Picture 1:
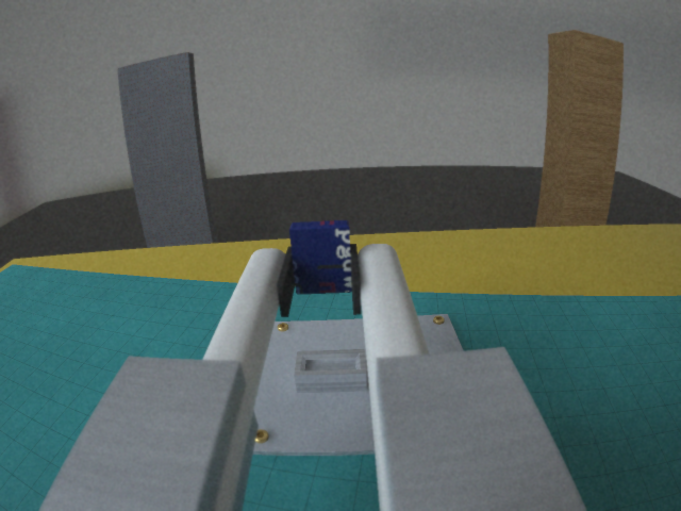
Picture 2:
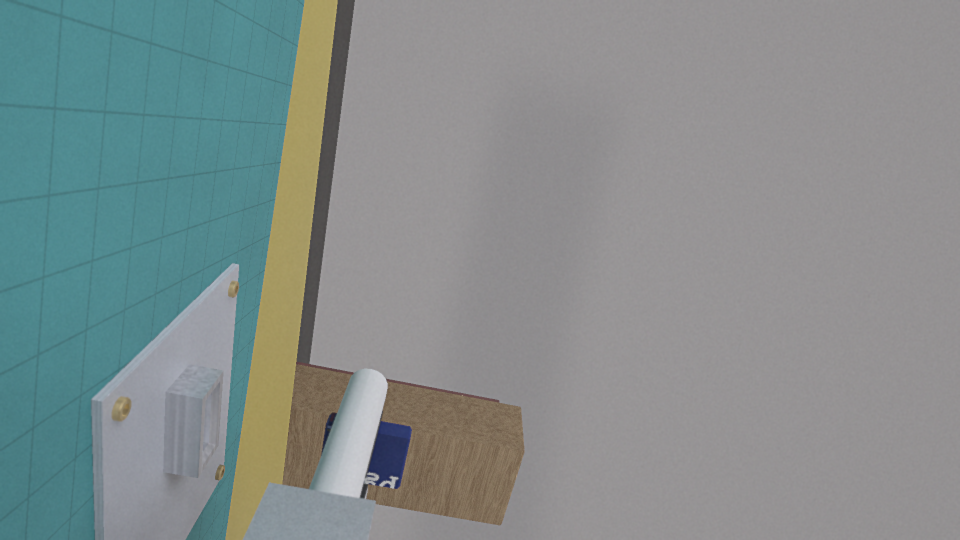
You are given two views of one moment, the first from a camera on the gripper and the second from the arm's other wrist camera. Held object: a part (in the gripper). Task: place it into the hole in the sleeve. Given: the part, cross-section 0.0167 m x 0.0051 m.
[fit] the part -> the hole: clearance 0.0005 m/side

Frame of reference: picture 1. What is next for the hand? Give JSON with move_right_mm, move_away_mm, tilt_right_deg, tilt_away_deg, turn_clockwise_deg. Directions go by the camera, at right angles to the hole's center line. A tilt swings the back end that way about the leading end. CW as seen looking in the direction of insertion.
{"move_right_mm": 0.2, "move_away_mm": 0.1, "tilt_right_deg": 0, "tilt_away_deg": 0, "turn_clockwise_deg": 0}
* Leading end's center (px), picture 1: (324, 290)
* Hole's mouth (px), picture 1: (330, 361)
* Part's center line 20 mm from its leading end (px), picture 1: (319, 228)
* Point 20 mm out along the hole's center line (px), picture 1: (326, 314)
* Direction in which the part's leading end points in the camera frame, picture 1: [0.04, 0.91, 0.42]
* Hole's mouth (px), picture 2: (211, 423)
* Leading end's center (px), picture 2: (323, 443)
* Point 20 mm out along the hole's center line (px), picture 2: (289, 437)
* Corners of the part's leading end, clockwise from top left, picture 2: (329, 415), (322, 462), (318, 472), (325, 424)
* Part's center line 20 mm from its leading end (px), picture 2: (399, 457)
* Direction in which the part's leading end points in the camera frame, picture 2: [-0.98, -0.20, -0.09]
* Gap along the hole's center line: 29.0 mm
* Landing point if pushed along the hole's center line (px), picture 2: (210, 423)
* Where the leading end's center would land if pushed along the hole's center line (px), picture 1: (329, 362)
